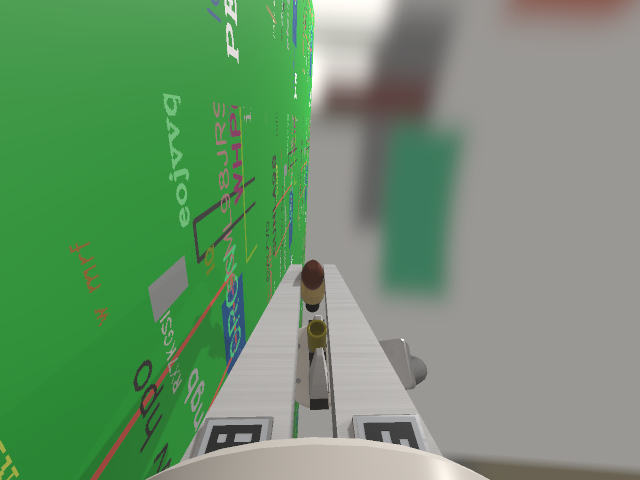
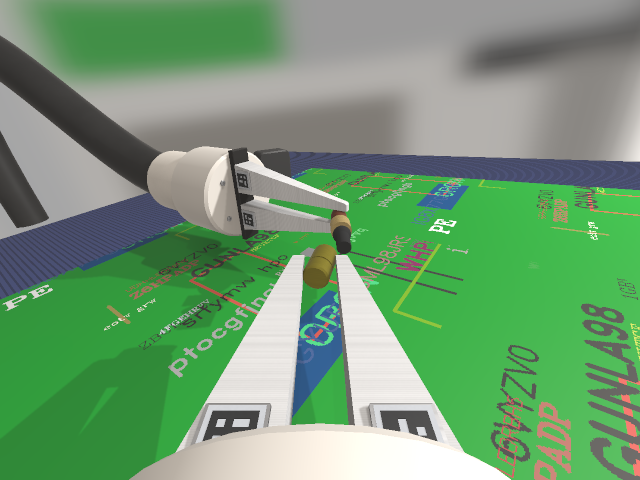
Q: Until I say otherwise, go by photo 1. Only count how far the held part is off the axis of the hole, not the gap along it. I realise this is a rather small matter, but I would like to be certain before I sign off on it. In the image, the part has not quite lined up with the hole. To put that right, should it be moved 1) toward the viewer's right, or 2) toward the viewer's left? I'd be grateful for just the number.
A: 1
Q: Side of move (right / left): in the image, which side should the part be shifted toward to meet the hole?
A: Right
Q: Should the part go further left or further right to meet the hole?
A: right
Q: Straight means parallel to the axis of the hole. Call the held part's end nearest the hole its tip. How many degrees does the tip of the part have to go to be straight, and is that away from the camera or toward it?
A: 14°, toward the camera
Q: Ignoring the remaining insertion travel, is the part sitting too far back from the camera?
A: Yes.
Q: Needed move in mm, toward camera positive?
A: 8.3 mm
